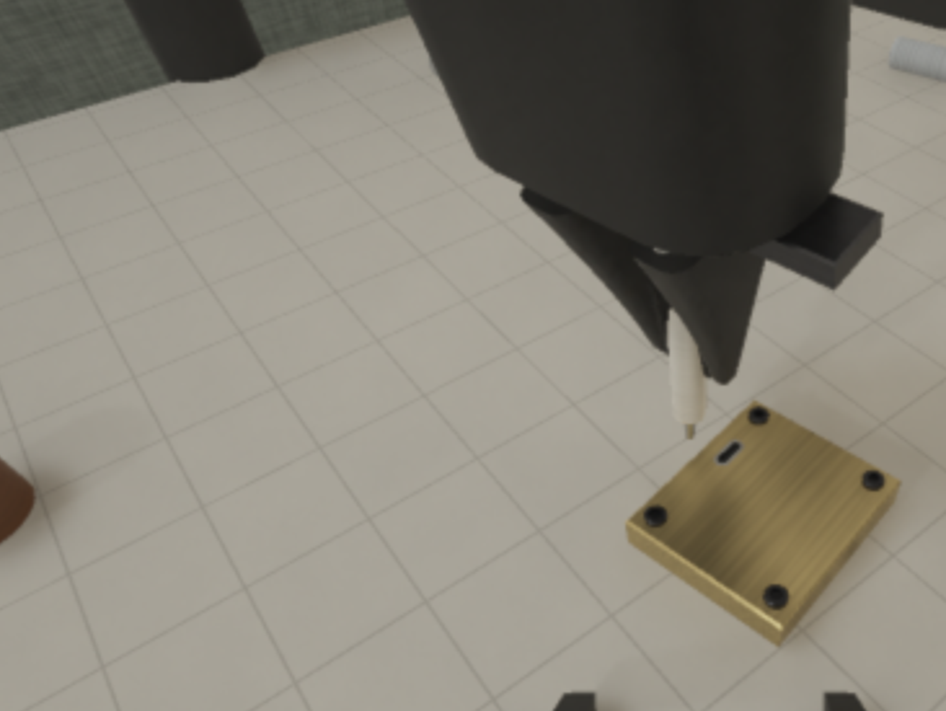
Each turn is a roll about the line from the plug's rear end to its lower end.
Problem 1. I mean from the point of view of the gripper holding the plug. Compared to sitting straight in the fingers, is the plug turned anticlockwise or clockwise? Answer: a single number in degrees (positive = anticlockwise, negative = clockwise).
30
